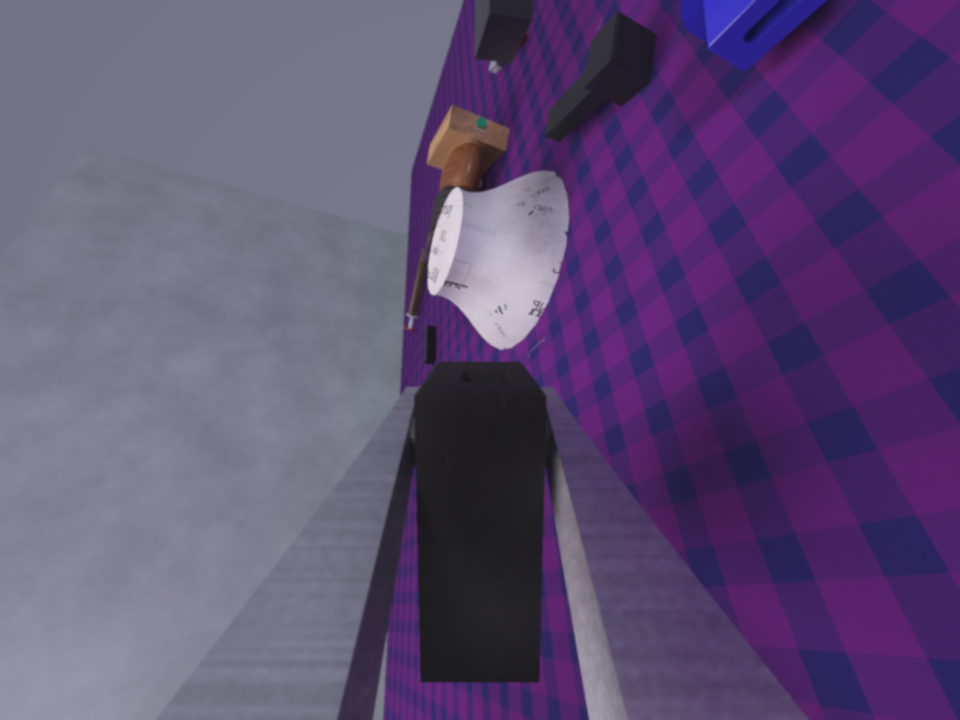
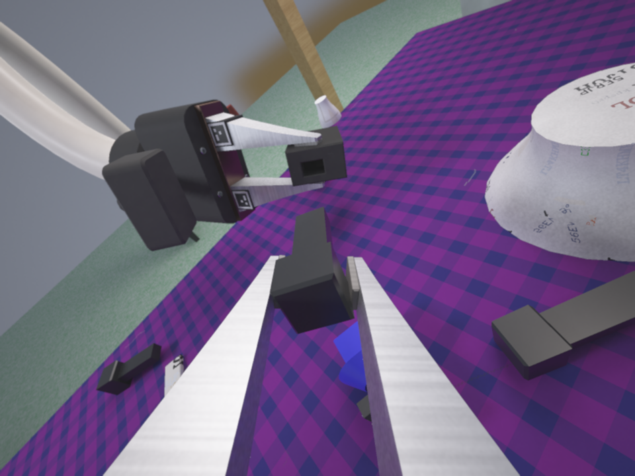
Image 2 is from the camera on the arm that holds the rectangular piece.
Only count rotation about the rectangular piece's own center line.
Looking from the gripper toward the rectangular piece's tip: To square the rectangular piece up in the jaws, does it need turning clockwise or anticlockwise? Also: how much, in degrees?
Clockwise, 22°
